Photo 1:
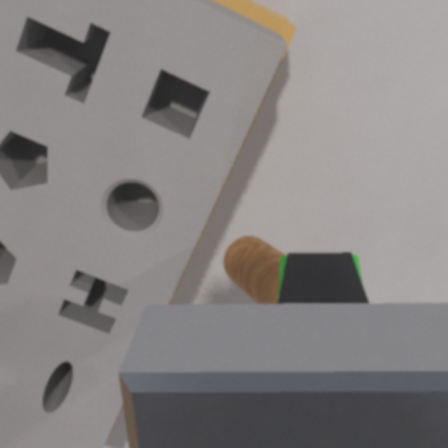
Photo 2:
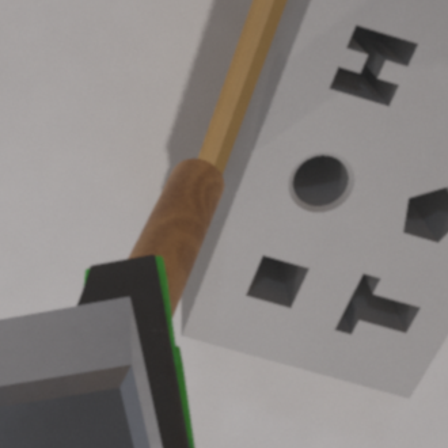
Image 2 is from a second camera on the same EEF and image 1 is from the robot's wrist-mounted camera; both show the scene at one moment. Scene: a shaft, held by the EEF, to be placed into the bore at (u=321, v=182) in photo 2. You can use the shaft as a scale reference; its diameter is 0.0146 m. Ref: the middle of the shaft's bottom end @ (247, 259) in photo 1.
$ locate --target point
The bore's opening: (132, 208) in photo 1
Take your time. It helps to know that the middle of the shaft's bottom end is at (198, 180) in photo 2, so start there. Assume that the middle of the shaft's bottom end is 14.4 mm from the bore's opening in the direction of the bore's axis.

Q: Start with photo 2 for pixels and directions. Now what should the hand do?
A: Tilt the shaft's back end 17° right and 6° towards the camera, pivoting on its leading end. Shift the shaft 32 mm right and 16 mm away from the camera. Then push it straight in.
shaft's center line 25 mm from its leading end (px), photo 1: (274, 280)
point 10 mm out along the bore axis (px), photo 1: (127, 219)
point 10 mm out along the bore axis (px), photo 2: (327, 196)
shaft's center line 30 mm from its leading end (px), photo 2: (168, 246)
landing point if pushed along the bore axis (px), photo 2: (197, 161)
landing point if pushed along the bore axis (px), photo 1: (246, 242)

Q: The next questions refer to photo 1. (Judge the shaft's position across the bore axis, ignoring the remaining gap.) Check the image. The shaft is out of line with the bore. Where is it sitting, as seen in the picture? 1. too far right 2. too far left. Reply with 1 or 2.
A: 1

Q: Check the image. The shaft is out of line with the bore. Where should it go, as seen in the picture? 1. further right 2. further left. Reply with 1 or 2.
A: 2
